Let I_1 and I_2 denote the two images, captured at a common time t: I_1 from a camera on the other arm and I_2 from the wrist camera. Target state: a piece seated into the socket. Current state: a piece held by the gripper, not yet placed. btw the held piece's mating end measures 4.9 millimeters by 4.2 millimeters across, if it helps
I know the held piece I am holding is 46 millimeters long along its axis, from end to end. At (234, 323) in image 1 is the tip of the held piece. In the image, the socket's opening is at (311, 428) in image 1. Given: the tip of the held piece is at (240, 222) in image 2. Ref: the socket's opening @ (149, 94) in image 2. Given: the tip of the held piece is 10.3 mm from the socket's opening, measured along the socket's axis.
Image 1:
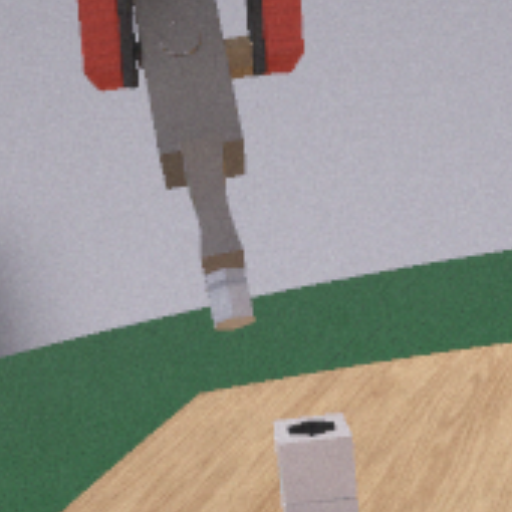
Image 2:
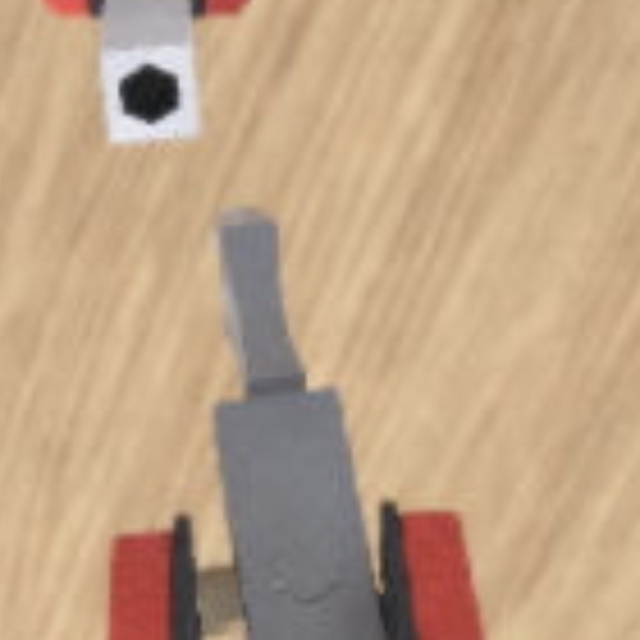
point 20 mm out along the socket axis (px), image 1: (293, 234)
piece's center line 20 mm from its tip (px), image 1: (201, 154)
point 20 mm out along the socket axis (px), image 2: (148, 202)
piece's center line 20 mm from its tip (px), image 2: (278, 444)
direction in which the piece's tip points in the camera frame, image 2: [-0.17, -0.93, 0.33]
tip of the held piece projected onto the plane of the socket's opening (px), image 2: (235, 166)
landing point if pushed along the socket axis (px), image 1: (244, 416)
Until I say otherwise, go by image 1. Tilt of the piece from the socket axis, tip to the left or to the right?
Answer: right
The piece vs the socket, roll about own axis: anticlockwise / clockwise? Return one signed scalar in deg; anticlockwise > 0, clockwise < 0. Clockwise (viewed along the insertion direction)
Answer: 0.1
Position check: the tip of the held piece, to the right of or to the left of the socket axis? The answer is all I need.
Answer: left
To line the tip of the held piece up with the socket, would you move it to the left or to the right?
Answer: right
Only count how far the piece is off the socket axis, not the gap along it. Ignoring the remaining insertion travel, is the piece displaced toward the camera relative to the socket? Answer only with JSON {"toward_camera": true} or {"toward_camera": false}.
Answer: {"toward_camera": false}
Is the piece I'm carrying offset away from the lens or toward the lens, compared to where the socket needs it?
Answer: It's offset away from the lens.
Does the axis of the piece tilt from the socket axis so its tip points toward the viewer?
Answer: yes
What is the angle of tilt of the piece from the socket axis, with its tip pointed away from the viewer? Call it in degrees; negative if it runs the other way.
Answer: -26.9
